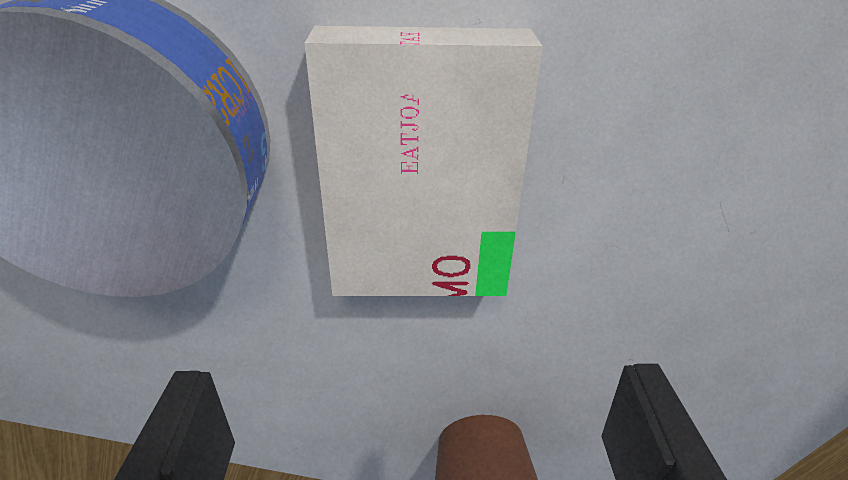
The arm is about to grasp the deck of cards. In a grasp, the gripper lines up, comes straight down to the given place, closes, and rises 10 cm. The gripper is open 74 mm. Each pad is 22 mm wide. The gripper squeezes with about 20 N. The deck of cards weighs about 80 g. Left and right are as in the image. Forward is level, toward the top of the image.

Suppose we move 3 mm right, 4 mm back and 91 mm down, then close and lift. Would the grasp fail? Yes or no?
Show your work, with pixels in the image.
Open fingertips: (314, 187) and (535, 185)
Their height above the table: 7 mm
Way in: clear.
The fingers overlap it by 10 mm from their tips.
Width at the pads: 62 mm
Once gripped, the pads press on it head-on.
Weight: about 80 g
Center of mass: (421, 176), 5 mm horizontally from the middle of where it's gripped
The pads can hold that.
Answer: No
